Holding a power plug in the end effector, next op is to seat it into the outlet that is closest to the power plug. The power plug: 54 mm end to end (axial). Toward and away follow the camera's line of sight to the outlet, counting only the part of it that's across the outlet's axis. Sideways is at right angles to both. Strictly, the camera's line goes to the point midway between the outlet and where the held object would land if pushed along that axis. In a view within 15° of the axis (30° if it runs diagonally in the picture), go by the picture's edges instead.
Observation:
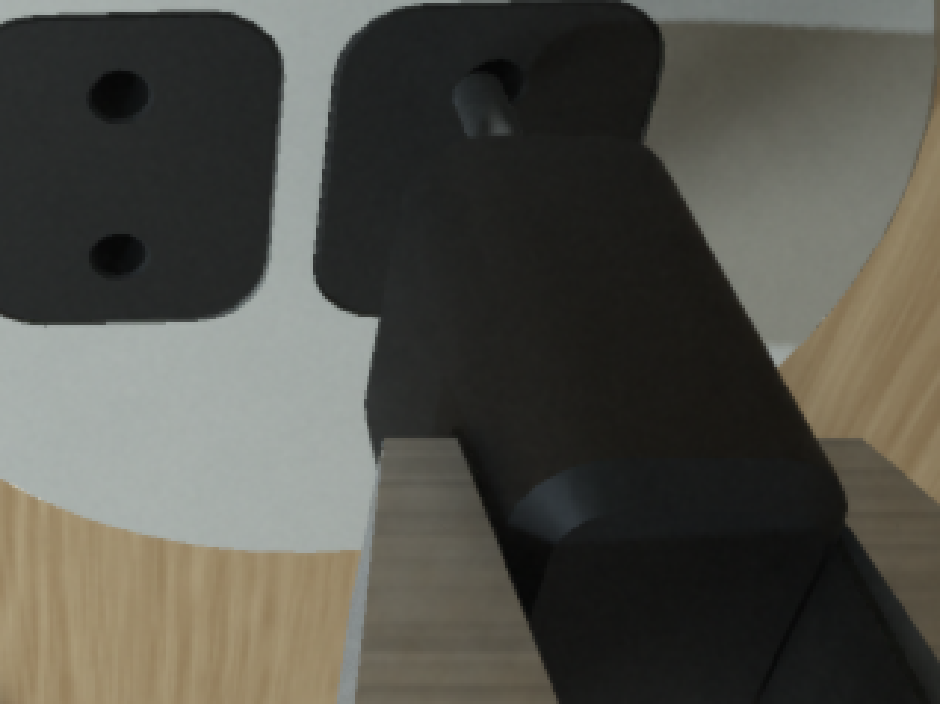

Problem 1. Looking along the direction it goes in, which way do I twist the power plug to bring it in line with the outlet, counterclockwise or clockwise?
Twist it 2° counterclockwise.

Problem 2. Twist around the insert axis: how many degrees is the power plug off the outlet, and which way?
2°, clockwise

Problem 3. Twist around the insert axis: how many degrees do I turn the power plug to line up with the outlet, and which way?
2°, counterclockwise

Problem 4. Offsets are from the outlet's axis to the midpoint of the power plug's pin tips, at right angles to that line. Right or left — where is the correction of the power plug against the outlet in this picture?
Right

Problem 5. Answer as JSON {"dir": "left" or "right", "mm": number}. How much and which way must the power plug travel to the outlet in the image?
{"dir": "right", "mm": 2.0}
